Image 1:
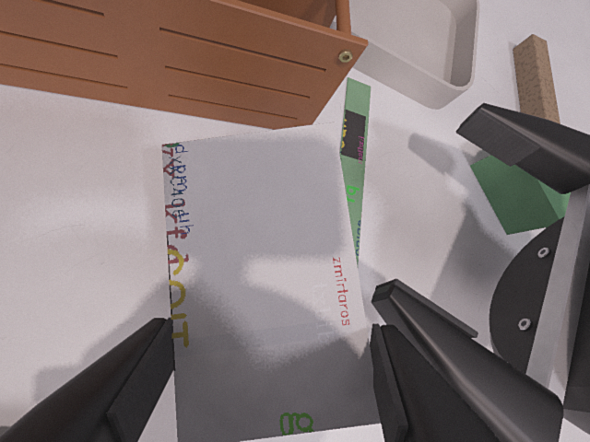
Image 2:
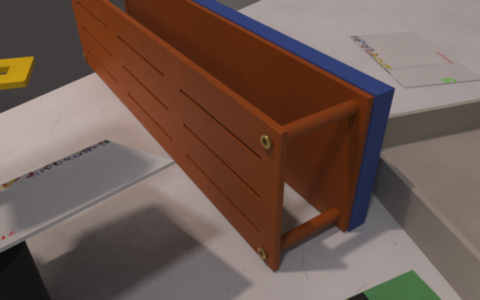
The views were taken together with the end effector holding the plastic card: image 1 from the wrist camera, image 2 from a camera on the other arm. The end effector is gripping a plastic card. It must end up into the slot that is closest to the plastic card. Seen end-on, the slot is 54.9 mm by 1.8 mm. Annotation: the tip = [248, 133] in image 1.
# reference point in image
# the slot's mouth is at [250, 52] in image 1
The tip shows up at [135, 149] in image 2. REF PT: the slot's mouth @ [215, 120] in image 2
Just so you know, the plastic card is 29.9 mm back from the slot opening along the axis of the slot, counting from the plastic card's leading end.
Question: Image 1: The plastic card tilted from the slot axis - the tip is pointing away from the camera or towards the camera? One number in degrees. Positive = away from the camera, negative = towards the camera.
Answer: -3
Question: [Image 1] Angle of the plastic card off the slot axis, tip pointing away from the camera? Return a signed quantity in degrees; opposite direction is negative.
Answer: -3
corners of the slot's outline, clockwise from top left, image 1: [161, 27], [325, 68], [323, 72], [162, 32]
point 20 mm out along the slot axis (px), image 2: [163, 138]
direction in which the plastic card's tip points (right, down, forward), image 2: [0.76, -0.41, 0.51]
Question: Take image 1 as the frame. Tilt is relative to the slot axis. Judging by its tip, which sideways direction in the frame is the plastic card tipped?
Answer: Left
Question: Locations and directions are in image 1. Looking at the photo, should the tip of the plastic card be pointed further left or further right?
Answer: It should be pointed further right.
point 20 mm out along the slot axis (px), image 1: [249, 104]
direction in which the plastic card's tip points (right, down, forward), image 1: [-0.13, -0.98, 0.16]
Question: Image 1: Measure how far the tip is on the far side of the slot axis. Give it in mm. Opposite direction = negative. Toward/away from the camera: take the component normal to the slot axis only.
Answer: 0.3
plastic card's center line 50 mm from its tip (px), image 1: [265, 297]
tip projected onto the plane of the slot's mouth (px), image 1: [250, 52]
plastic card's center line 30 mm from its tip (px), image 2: [43, 192]
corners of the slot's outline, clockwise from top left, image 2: [180, 88], [260, 156], [260, 161], [180, 92]
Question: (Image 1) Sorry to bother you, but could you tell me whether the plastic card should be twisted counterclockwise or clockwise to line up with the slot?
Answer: Clockwise
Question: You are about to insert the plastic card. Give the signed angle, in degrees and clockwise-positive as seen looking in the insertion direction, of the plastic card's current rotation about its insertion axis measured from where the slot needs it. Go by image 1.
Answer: -21°
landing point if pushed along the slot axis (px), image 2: [215, 121]
